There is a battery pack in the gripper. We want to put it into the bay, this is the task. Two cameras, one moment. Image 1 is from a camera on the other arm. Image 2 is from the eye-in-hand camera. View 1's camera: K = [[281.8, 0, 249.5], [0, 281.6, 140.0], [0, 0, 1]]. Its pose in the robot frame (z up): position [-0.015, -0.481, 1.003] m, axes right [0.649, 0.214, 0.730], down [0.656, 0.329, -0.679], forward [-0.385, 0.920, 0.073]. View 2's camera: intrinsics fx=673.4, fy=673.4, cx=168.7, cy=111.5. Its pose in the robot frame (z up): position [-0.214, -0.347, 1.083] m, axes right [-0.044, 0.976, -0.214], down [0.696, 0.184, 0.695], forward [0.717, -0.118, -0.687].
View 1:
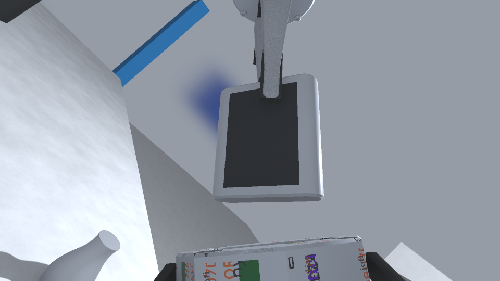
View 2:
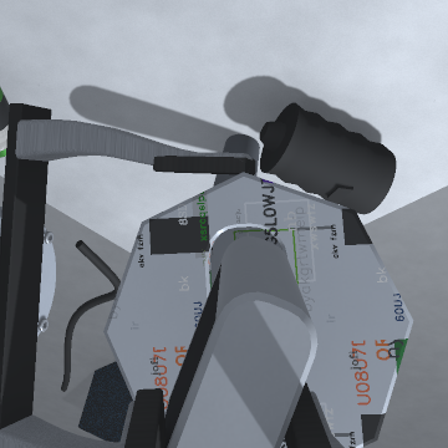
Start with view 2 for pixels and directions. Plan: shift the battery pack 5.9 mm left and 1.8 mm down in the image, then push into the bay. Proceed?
Not yet. That move goes the wrong way. Tilt the battery pack's rear end 7° up in the image, pivoting on its leading end. Twist it 25° counterclockwise, as seen from its rear end. Shift the battery pack 5.9 mm right and 1.8 mm down in the image. Then guide it straight in.
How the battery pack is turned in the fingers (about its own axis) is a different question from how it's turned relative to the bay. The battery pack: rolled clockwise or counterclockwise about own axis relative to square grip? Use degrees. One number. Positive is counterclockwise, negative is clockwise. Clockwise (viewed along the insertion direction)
-25
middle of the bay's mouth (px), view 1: (273,243)
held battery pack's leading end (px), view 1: (265,199)
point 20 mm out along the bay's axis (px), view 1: (268,202)
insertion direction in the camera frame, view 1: [0.09, 0.94, -0.32]
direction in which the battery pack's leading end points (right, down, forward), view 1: [-0.04, 0.94, -0.35]
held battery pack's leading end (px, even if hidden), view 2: (228,337)
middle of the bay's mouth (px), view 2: (250,331)
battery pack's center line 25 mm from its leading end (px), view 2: (226,371)
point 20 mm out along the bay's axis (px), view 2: (250,344)
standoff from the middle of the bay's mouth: 20.6 mm
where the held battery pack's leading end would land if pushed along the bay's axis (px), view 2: (230,325)
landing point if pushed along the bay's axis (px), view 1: (270,244)
